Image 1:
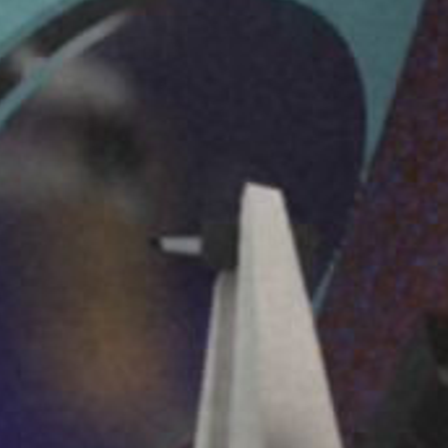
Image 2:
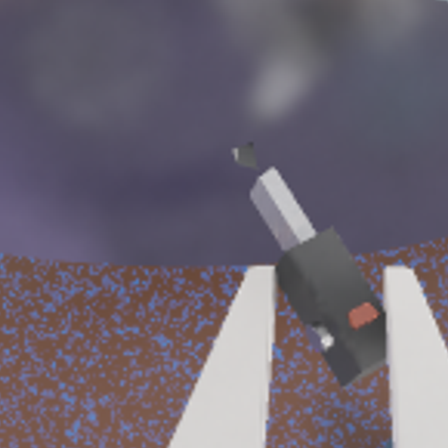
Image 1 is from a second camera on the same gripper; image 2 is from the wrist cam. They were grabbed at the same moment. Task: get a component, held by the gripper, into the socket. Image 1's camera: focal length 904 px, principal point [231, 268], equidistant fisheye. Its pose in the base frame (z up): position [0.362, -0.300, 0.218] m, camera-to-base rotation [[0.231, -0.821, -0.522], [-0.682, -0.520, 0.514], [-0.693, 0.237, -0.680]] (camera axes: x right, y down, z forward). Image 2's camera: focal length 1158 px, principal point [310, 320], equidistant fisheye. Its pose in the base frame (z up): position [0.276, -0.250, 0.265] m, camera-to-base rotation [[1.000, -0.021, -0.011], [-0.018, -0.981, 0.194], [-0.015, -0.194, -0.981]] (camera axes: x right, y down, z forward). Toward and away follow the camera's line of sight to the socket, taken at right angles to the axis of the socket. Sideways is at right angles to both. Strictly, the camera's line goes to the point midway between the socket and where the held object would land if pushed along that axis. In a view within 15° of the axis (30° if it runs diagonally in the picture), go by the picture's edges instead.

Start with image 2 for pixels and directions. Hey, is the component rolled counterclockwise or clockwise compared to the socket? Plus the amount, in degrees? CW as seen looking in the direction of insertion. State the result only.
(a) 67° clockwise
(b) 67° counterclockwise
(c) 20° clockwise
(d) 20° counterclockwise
c
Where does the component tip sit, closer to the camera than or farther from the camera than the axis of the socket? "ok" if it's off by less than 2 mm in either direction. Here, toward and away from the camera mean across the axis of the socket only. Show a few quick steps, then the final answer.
Image 2: tip at [259, 183], socket at [245, 156]
Image 1: tip at [176, 246], socket at [167, 239]
Let g be the gap along the axis, d the offset away from image 2's camera, and s the offset to the right in image 2
s ≈ 2.2 mm
In image 2 it looks 4.1 mm out along the axis: 0.94 g + 0.33 d = 4.1
In image 1 it looks -0.1 mm across the axis (down is positive): -0.58 d - 0.82 s = -0.1
Solving: g = 5.4 mm, d = -2.9 mm
Answer: Closer
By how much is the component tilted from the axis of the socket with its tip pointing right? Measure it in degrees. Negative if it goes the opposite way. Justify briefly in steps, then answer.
Tip at [259, 183]
30 mm back along its center line: [365, 353]
If it were straight, that would be at [261, 382]
The difference has a component of 104.8 px right
At about 6.9 px/mm, that's 104.8 / 6.9 = 15.2 mm
Its rear end leans asin(15.2 / 30) = 30° that way, so its tip points left
Answer: -30
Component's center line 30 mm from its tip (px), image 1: [290, 247]
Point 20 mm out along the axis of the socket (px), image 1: [232, 290]
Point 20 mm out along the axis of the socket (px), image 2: [245, 283]
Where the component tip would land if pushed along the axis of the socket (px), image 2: [259, 149]
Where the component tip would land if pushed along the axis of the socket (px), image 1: [159, 233]
